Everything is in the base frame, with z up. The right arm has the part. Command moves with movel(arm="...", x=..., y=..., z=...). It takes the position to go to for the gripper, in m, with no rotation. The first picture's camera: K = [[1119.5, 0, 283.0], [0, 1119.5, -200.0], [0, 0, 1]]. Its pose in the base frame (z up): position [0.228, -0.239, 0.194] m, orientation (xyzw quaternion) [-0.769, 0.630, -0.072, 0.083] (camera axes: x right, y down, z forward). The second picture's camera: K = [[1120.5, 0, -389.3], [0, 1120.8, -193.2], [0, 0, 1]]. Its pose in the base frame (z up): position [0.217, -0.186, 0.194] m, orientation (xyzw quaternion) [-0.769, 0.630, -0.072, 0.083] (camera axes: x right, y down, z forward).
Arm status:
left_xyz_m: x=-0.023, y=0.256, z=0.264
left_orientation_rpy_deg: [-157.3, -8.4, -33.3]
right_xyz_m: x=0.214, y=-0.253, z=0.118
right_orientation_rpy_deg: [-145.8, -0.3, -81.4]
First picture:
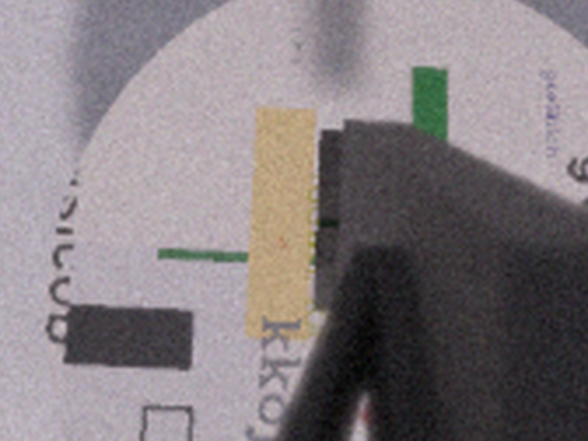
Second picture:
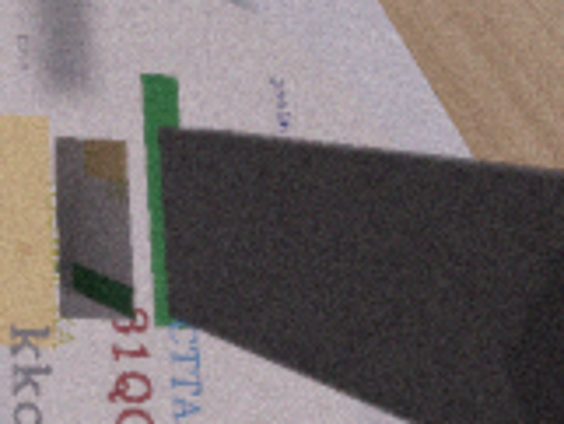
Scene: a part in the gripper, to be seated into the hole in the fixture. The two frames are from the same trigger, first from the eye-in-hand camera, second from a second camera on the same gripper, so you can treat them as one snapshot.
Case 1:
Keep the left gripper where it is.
movel(arm="left", x=-0.023, y=0.256, z=0.264)

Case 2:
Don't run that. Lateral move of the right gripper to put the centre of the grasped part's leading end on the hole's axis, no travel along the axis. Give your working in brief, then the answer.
Now at x=0.214, y=-0.253, z=0.118
Move by x=-0.004, y=-0.001, z=0.000
x: 0.214 - 0.004 = 0.210
y: -0.253 - 0.001 = -0.254
z: 0.118 + 0.000 = 0.118
=> movel(arm="right", x=0.210, y=-0.254, z=0.118)

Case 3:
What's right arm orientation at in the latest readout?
[-145.8, -0.3, -81.4]
